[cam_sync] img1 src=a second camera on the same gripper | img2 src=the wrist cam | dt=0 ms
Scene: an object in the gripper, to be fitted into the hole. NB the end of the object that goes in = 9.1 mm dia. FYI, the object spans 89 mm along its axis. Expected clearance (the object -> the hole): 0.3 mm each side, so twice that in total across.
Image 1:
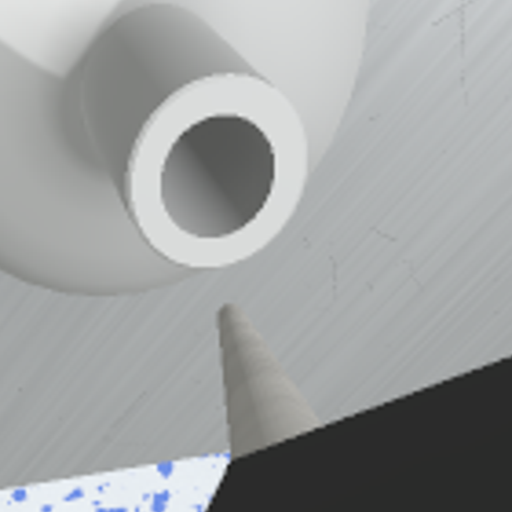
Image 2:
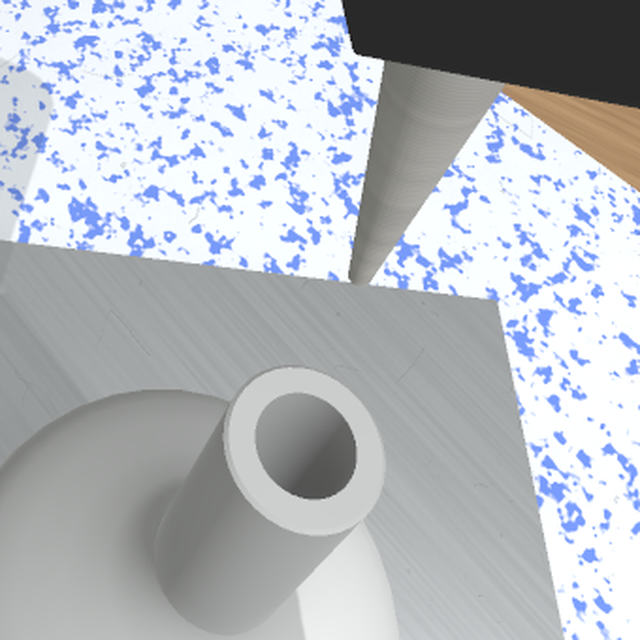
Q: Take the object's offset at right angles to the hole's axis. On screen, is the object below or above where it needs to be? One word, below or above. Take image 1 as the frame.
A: below
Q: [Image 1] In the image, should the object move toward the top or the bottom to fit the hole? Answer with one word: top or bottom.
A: top
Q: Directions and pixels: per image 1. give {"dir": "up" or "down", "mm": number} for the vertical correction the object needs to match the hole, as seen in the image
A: {"dir": "up", "mm": 3.0}
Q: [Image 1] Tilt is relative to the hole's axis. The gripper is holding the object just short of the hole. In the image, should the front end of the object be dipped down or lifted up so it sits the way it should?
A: down
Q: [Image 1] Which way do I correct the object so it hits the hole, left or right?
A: right
